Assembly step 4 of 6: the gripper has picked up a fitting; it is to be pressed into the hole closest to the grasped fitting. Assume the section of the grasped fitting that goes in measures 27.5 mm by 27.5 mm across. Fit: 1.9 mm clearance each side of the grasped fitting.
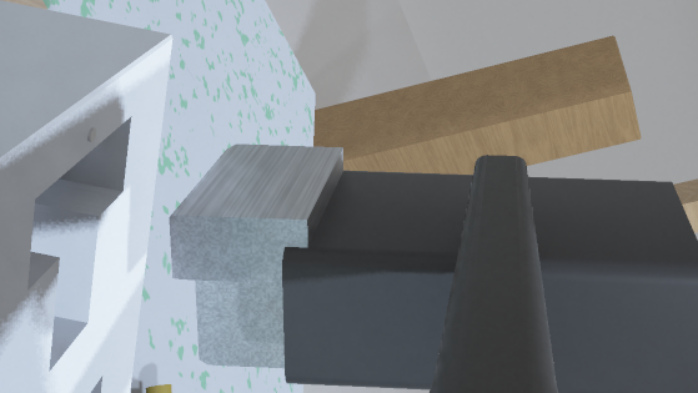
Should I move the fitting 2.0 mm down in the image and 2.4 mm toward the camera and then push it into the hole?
No. Tilt the fitting's back end 9 degrees down in the image and 5 degrees away from the camera, pivoting on its leading end. Then make that move, and push it straight in.

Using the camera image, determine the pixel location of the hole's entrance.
[78, 252]

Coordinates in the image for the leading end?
[204, 263]

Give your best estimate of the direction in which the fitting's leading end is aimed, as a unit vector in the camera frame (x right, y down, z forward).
[-1.00, -0.03, 0.05]

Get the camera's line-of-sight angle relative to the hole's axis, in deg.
72 degrees

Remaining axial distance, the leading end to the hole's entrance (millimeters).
17.5 mm

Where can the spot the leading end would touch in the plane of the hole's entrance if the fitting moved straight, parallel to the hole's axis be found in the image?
[88, 240]
